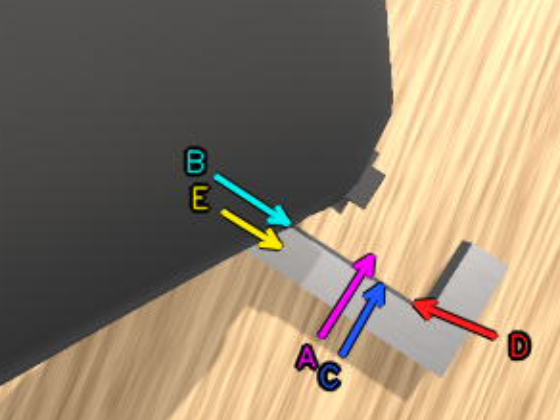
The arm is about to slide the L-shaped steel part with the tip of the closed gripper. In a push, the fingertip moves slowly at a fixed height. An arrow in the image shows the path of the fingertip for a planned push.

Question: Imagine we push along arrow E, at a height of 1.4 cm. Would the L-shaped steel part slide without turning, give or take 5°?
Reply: Yes.
